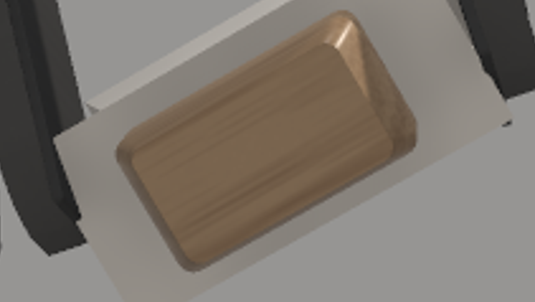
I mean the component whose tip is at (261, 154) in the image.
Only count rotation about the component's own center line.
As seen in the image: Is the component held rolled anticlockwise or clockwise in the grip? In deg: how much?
Anticlockwise, 11°
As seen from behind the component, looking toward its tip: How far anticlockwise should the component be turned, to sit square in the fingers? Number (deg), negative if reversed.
11
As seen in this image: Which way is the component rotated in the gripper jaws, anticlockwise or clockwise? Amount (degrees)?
Anticlockwise, 11°
